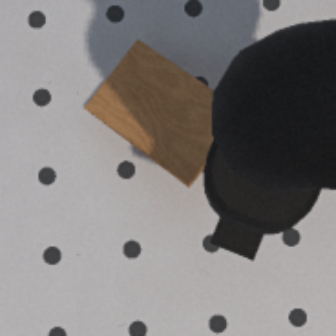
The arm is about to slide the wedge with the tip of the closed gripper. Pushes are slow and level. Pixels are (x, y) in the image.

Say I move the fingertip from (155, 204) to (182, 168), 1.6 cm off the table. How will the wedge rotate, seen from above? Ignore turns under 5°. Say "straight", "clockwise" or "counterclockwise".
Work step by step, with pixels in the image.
In the image, it goes mostly up.
The center of mass is at (178, 122).
The push's line passes right of the center of mass.
Pushing up, right of the center of mass, turns it counterclockwise.
Answer: counterclockwise
